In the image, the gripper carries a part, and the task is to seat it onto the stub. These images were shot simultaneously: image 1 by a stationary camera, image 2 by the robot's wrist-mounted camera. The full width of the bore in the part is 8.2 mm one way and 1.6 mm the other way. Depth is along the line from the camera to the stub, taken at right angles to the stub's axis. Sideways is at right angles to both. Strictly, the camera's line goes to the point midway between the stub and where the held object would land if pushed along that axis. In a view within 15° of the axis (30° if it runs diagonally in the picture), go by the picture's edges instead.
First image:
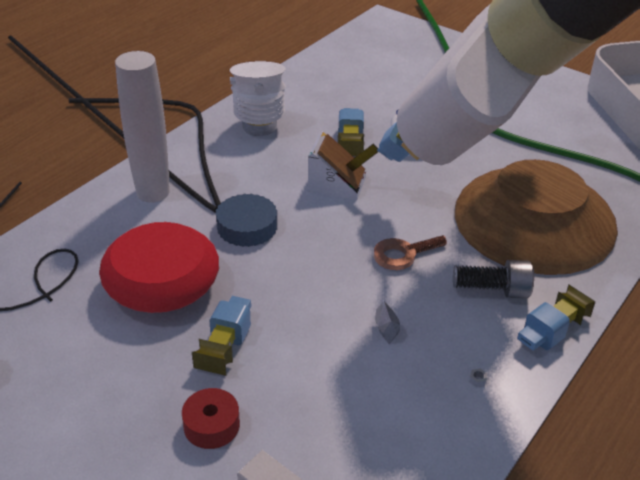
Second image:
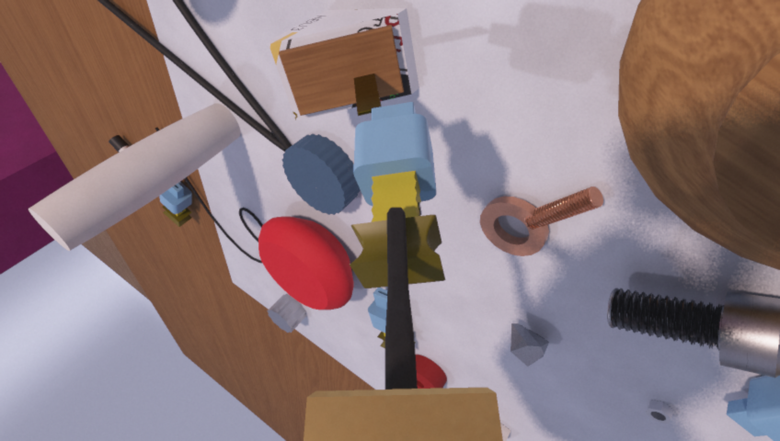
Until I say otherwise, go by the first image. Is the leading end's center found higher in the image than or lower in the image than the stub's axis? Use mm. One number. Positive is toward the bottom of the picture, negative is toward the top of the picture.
+7.4
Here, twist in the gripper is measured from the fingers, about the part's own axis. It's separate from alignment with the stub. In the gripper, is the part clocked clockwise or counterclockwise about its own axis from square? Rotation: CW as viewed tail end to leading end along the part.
counterclockwise
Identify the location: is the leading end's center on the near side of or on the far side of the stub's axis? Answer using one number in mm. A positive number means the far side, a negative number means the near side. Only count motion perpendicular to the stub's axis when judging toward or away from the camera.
+1.4
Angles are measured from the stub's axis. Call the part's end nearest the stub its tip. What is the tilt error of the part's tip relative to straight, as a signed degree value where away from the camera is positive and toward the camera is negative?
+20°
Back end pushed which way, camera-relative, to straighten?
Away from the camera.
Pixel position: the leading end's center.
(385, 153)
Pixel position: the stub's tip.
(376, 146)
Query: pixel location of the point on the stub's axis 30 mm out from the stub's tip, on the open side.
(405, 124)
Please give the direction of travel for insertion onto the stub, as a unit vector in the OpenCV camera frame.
[-0.65, 0.46, 0.60]
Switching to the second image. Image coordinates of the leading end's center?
(394, 112)
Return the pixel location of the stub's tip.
(369, 111)
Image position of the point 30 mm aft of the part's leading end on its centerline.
(396, 189)
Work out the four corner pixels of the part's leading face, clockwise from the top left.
(371, 107), (413, 100), (416, 116), (376, 122)
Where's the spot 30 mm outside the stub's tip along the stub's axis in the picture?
(377, 160)
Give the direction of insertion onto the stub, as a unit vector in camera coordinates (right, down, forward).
[-0.10, -0.61, 0.78]
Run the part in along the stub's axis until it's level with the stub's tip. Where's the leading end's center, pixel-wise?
(393, 109)
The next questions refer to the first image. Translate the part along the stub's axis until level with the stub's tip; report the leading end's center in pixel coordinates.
(383, 154)
